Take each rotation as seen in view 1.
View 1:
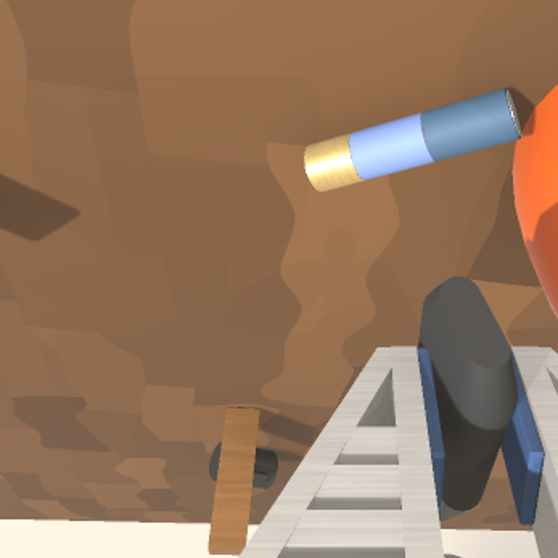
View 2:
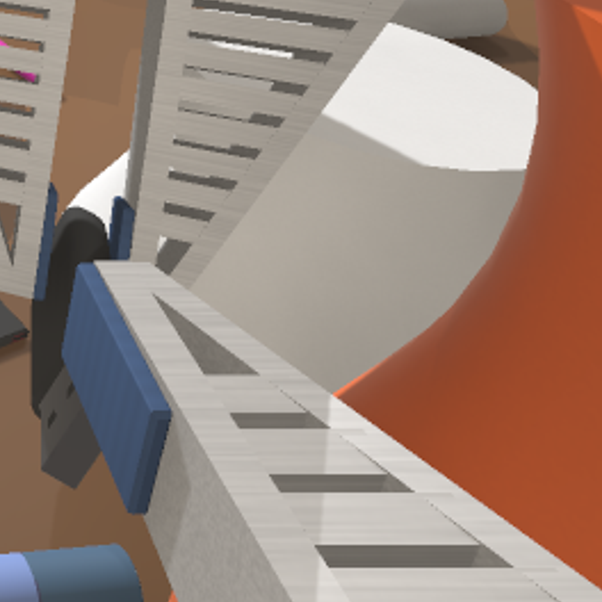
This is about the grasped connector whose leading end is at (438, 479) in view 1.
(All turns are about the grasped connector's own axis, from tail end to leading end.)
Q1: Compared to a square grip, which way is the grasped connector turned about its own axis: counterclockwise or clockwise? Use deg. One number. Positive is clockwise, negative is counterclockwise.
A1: -18
